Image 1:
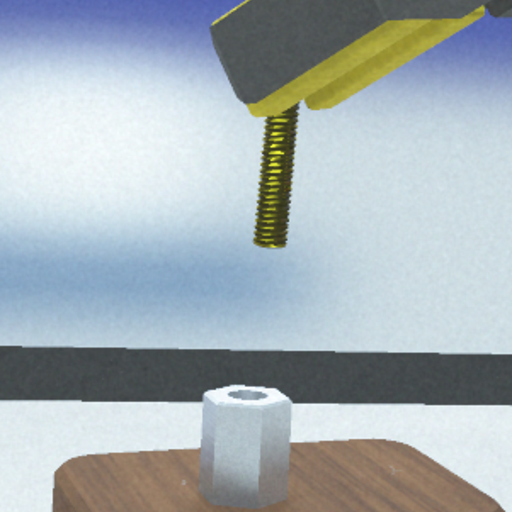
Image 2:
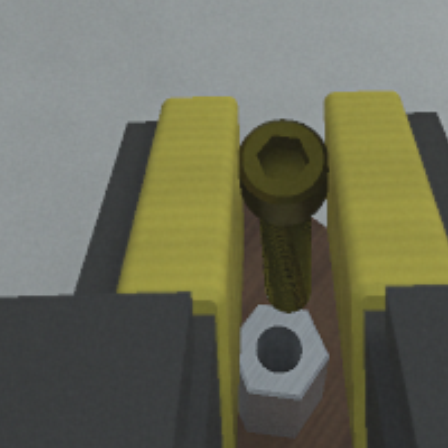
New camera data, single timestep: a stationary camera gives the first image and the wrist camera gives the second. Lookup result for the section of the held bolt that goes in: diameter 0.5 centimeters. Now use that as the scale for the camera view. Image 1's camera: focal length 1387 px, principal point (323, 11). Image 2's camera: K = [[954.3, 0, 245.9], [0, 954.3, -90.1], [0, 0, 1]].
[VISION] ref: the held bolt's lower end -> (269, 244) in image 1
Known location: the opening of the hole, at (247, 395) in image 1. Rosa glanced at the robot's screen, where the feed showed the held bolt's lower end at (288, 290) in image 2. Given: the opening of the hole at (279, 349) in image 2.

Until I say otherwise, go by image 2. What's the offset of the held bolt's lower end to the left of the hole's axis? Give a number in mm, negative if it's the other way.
-0.4
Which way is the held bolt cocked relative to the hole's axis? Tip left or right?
right
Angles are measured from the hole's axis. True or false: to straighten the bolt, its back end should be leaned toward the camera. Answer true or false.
false
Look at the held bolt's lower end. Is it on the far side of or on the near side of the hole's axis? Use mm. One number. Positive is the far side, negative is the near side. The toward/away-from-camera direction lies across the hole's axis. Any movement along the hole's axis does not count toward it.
-2.2
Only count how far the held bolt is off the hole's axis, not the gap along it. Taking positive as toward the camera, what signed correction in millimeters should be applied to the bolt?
-2.2 mm
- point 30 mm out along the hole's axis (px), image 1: (259, 181)
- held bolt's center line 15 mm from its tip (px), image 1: (279, 139)
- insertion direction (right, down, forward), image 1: [-0.05, 1.00, -0.04]
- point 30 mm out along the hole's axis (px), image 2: (290, 231)
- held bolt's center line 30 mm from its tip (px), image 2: (283, 163)
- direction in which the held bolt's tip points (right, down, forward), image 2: [0.05, 0.66, 0.75]
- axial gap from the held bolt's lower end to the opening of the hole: 21.3 mm
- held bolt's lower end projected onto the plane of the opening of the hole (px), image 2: (280, 368)
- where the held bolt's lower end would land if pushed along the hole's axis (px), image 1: (261, 397)
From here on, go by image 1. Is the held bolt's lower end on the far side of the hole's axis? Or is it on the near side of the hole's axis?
near side
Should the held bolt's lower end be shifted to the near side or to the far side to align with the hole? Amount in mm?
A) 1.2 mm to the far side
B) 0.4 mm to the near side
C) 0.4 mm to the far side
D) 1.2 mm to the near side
A
